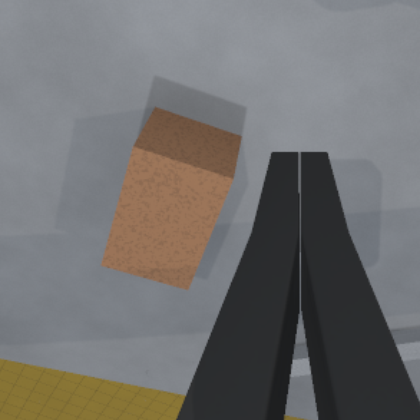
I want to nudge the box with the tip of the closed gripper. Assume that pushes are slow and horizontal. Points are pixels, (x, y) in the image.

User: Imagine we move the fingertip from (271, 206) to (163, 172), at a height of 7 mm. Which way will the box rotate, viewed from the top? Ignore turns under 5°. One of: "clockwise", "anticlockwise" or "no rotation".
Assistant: anticlockwise
